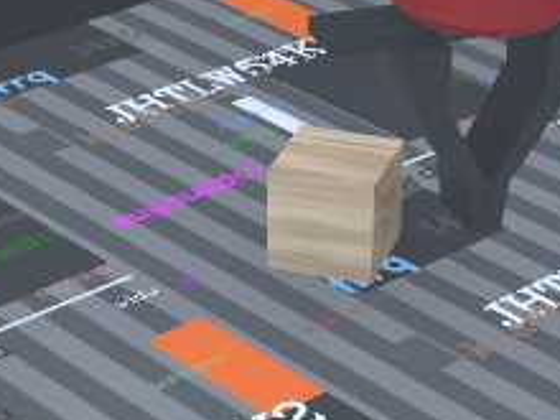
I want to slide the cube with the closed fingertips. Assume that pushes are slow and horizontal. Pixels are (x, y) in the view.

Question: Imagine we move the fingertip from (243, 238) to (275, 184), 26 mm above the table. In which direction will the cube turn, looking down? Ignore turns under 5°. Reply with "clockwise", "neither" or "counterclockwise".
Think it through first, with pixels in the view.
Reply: In the view, it goes mostly up.
The center of mass is at (335, 203). Projected to the push's height, it's at (336, 178).
The push's line passes left of the center of mass.
Pushing up, left of the center of mass, turns it clockwise.
Answer: clockwise
